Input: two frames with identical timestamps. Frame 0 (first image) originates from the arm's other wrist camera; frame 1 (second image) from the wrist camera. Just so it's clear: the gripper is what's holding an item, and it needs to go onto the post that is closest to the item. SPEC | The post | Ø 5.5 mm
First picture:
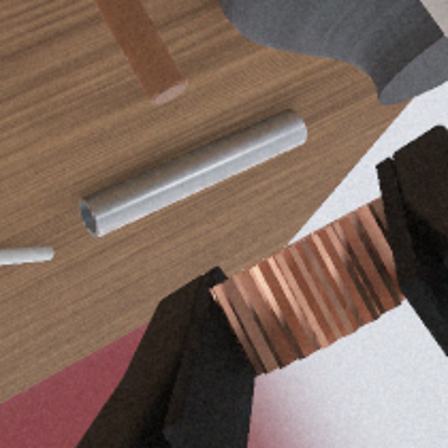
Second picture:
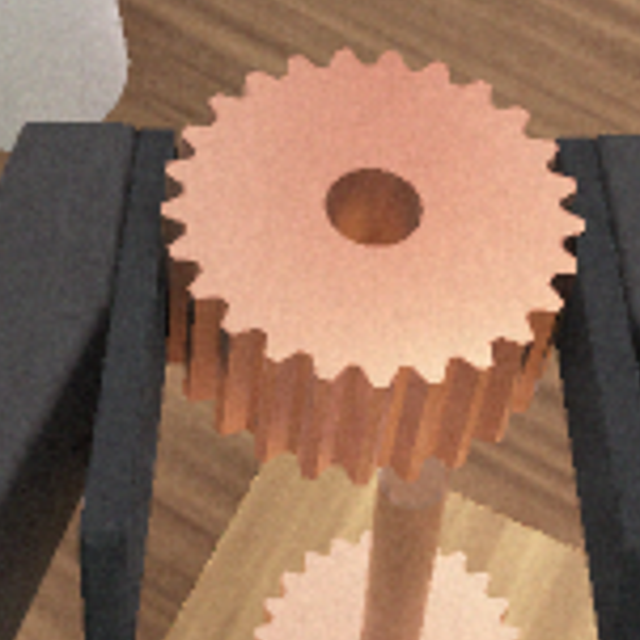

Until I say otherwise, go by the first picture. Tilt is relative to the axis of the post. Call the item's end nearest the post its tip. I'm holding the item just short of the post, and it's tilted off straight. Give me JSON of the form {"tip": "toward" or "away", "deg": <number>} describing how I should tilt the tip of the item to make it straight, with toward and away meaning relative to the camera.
{"tip": "away", "deg": 7}
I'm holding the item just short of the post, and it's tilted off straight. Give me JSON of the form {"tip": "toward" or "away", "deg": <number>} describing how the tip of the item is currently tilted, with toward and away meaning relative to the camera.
{"tip": "toward", "deg": 7}
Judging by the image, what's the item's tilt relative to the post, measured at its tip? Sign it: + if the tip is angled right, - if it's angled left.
2°
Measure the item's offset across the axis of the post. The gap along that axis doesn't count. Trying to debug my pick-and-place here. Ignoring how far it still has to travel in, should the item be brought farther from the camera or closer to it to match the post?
Farther
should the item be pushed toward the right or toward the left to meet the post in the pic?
toward the left
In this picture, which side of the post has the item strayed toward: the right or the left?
It has strayed toward the right.
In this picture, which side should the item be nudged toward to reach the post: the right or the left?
It should be nudged toward the left.
